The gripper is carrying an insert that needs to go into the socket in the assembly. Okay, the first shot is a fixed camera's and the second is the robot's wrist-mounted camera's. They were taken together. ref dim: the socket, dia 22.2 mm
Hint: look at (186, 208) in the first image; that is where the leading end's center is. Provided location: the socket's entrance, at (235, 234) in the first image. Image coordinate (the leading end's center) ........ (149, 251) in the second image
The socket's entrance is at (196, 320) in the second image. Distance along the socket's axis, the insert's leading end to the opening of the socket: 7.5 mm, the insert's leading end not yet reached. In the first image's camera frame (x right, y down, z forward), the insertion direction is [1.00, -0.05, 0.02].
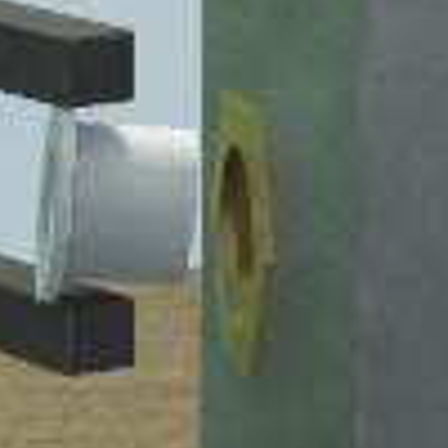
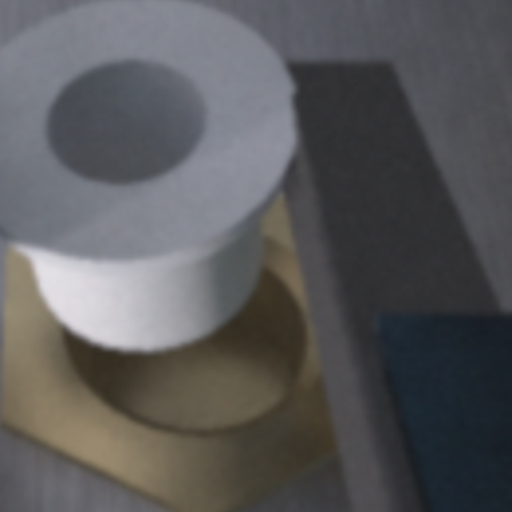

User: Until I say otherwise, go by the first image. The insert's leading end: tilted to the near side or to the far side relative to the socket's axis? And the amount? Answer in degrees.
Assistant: Near side, 2.1°
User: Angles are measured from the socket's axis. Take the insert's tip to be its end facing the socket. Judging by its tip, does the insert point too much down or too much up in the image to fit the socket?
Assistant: down
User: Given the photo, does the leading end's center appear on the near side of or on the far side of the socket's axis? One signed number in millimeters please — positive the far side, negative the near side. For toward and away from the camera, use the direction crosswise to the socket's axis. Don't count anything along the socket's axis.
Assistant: -3.5
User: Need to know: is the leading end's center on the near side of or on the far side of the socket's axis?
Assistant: Near side
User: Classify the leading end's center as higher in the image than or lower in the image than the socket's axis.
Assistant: Higher
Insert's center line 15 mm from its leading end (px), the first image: (80, 200)
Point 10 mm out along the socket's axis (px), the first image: (165, 237)
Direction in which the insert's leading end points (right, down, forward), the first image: [1.00, 0.08, 0.00]
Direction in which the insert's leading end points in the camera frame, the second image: [0.12, 0.64, 0.76]
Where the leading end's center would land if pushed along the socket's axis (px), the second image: (148, 298)
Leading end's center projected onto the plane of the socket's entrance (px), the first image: (239, 206)
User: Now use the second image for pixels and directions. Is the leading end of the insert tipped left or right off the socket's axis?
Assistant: Right
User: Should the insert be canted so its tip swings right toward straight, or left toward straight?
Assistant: Left
